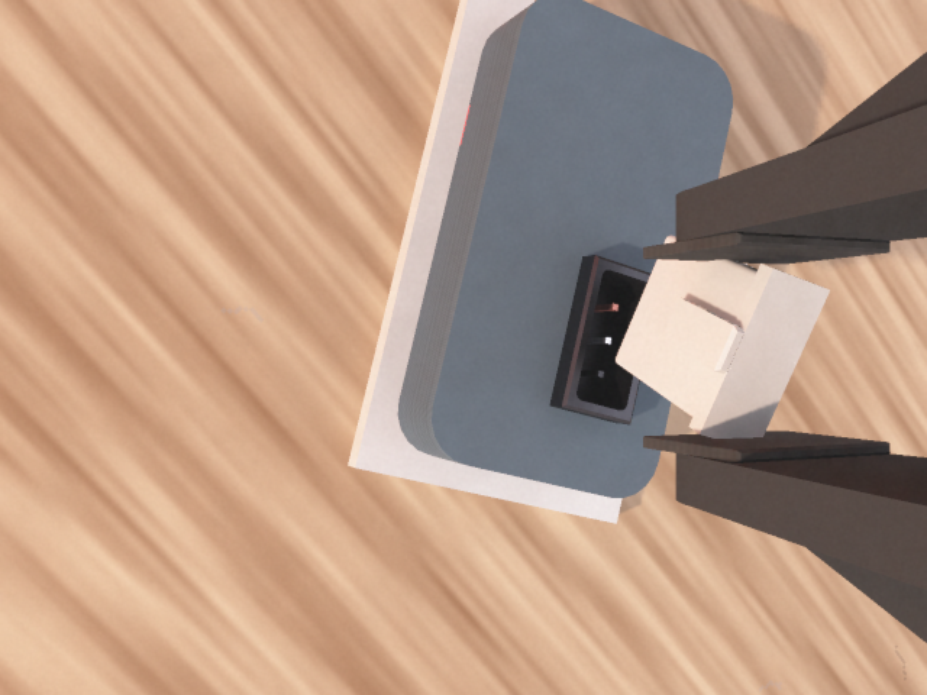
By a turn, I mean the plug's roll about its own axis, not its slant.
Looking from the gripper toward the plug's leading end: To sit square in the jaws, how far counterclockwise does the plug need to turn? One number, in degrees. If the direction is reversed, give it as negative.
16
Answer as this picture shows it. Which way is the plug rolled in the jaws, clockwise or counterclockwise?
Clockwise
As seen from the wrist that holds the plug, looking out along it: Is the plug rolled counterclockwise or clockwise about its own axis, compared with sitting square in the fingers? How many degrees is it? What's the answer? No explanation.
Clockwise, 16 degrees
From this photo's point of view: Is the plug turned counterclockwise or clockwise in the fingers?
Clockwise
